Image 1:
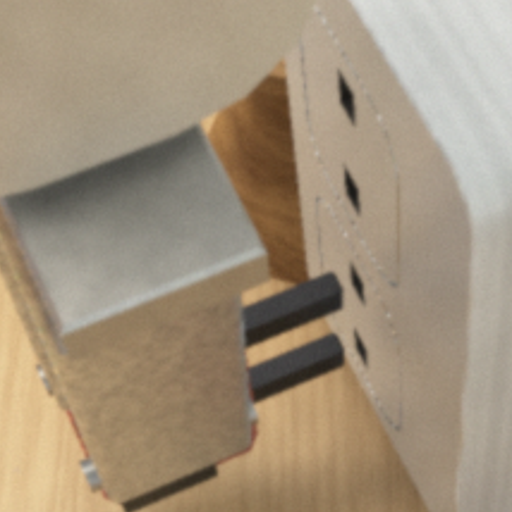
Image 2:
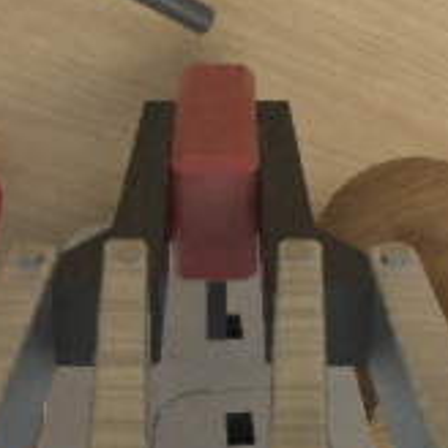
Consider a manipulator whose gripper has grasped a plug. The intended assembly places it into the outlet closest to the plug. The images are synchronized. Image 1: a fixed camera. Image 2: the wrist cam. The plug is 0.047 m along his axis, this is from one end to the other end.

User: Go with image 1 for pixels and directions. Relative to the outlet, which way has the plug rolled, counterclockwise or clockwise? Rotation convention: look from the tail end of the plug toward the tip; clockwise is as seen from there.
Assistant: Clockwise
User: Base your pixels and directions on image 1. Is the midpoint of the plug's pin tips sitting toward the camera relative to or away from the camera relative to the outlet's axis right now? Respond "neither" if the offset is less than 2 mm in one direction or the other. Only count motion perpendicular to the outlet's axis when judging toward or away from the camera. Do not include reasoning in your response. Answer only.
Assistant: Toward
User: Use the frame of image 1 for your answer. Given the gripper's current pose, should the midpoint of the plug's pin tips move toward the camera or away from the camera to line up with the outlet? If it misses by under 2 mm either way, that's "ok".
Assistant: Away
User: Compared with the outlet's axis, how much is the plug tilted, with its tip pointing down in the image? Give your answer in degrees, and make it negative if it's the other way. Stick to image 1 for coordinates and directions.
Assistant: 0.0
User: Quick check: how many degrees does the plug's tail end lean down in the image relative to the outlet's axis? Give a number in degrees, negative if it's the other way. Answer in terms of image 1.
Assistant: 0.0
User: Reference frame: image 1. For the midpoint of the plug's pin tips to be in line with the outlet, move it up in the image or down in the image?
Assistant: Down
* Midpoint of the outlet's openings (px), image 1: (359, 317)
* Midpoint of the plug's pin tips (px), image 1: (340, 319)
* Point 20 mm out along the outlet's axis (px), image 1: (252, 362)
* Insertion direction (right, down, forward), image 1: [0.89, -0.40, 0.20]
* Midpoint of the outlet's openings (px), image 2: (226, 290)
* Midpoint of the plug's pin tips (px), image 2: (217, 294)
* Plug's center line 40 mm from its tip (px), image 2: (216, 135)
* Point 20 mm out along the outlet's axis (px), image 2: (226, 216)
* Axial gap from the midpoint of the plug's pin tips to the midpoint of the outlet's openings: 4.4 mm
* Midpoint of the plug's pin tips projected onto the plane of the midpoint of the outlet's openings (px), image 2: (217, 310)
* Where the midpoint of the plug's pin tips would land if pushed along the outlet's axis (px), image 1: (364, 310)
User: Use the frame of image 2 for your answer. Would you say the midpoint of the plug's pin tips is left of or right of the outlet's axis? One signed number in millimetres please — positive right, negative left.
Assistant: -2.0
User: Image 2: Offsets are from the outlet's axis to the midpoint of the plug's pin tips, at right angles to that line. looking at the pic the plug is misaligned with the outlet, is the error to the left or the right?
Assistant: to the left
